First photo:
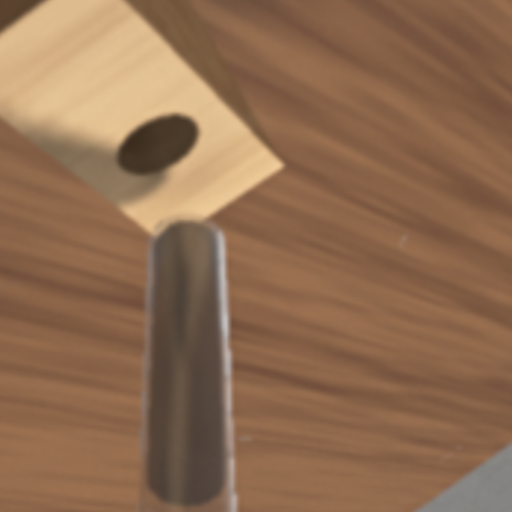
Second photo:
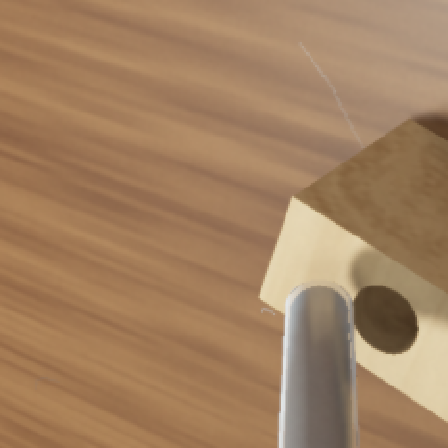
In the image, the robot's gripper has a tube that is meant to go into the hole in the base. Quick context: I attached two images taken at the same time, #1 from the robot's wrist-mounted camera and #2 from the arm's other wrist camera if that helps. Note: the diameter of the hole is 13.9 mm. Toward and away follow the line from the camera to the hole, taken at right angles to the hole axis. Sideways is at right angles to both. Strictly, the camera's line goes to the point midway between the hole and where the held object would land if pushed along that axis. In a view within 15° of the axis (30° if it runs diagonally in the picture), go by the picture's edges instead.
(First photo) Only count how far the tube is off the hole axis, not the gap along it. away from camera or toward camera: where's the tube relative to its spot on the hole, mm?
away from camera, 9.2 mm

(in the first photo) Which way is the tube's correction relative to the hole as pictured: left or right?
Right

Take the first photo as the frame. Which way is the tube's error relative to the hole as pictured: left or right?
Left

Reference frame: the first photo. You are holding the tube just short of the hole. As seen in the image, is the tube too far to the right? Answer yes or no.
No

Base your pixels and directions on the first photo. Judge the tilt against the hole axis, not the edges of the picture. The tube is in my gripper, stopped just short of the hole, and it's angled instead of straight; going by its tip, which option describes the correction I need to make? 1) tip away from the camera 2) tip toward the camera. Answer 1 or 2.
2

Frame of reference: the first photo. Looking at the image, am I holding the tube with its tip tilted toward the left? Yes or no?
No
